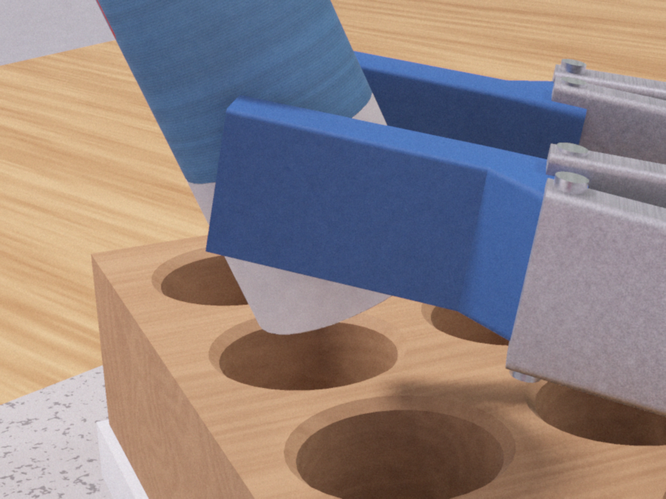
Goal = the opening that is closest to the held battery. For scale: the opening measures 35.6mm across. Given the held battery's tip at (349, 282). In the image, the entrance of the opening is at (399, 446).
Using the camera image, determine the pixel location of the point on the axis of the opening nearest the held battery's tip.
(394, 288)

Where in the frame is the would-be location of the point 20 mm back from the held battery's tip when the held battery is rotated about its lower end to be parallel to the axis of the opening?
(344, 167)

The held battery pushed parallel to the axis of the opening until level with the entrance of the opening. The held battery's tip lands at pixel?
(355, 438)

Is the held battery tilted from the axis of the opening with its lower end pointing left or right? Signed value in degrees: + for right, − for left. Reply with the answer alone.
22

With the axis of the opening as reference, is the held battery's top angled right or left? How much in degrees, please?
left, 22 degrees

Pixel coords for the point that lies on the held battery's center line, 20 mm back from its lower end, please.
(298, 177)

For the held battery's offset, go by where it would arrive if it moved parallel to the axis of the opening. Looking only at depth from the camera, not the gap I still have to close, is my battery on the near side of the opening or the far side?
It's on the far side.

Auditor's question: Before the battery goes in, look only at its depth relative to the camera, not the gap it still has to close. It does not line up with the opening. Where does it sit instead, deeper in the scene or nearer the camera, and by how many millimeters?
Deeper in the scene, 3.3 mm

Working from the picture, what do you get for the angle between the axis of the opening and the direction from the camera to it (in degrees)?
62 degrees
